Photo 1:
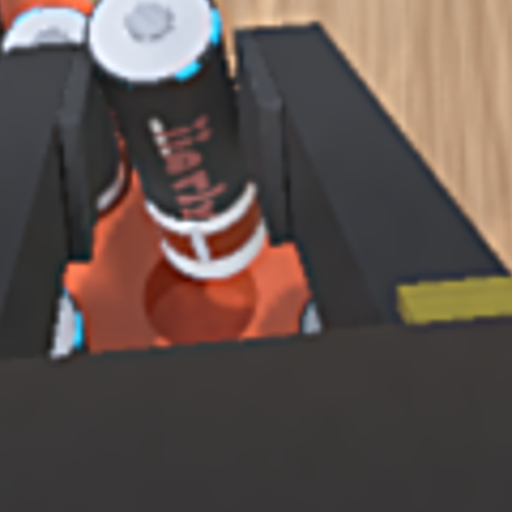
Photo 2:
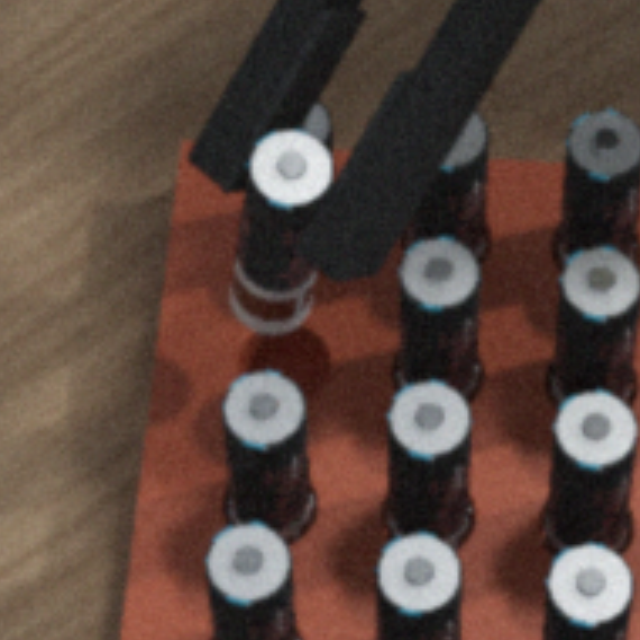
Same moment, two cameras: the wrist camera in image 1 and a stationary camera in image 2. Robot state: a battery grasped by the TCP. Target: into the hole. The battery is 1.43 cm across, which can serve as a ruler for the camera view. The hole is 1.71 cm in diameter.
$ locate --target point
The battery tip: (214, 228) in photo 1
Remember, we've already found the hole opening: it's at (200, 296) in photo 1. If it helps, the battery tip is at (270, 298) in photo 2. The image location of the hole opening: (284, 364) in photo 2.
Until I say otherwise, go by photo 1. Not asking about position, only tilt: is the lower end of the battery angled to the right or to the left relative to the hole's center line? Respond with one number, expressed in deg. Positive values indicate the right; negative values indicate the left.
7
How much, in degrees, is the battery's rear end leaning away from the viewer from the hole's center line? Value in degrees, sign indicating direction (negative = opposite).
-1
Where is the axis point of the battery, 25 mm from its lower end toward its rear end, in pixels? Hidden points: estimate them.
(186, 140)
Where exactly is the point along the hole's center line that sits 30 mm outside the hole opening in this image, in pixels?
(195, 202)
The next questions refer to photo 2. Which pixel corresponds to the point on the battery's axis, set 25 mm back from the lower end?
(280, 235)
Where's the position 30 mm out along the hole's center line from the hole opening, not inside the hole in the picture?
(279, 281)
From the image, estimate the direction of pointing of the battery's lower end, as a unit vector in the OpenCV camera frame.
[-0.10, 0.53, 0.84]
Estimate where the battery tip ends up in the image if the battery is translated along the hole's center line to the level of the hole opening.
(274, 356)
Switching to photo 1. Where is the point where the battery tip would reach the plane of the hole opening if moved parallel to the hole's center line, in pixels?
(215, 293)
